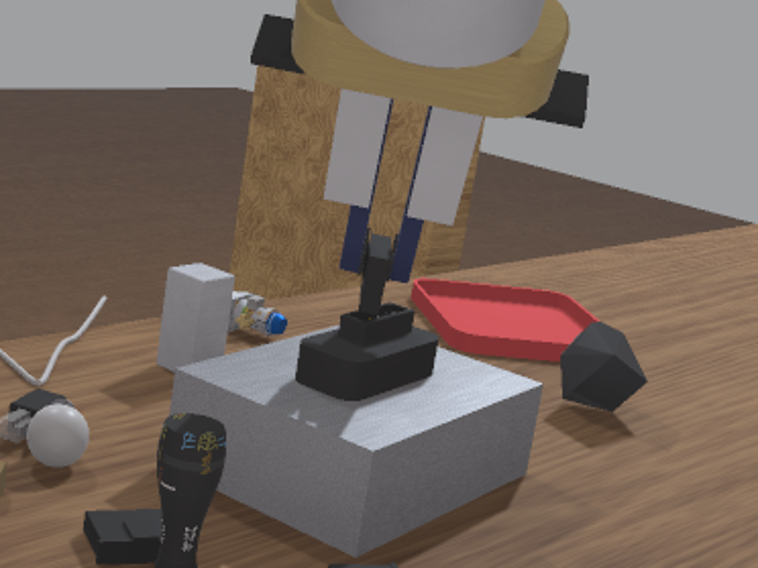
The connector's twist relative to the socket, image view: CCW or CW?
CCW

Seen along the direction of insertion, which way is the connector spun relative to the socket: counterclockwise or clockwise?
It's spun counterclockwise.

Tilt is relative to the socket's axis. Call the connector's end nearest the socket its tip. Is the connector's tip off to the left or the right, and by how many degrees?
The left, 3°

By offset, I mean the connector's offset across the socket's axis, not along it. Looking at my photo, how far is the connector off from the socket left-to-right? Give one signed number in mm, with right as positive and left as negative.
-5 mm

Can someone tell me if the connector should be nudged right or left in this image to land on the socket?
It should be nudged right.

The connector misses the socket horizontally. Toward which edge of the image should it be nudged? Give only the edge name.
right

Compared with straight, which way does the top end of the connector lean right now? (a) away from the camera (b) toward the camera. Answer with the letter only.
b

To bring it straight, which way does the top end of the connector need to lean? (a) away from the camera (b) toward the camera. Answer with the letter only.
a
